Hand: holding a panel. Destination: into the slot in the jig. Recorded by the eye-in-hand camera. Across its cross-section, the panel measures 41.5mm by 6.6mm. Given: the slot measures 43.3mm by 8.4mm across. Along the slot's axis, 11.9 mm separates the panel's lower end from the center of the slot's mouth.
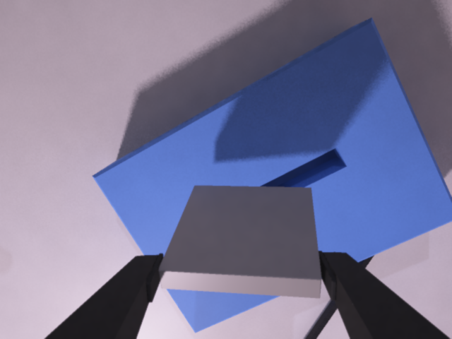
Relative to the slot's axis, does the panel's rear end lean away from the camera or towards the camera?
Away

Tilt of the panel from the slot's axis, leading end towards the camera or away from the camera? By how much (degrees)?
Towards, 12.4°

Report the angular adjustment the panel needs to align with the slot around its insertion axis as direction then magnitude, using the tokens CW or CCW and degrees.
CCW 27.4

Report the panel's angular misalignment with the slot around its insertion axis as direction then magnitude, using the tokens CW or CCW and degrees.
CW 27.4

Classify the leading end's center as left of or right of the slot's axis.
Left

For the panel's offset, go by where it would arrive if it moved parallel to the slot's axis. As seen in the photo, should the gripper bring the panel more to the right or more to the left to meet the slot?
It should bring it more to the right.

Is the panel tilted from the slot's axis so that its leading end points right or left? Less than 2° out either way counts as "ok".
Right

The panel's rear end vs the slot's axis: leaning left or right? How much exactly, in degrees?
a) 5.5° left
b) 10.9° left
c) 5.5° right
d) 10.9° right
a

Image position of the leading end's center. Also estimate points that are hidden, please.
(251, 193)

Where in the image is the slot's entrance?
(290, 182)

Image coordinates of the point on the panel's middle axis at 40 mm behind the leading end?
(239, 272)

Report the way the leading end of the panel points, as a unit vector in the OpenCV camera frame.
[0.14, -0.47, 0.87]

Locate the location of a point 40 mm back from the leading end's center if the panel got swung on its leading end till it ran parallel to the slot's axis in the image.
(249, 243)

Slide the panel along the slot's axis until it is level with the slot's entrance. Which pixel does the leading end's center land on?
(252, 184)
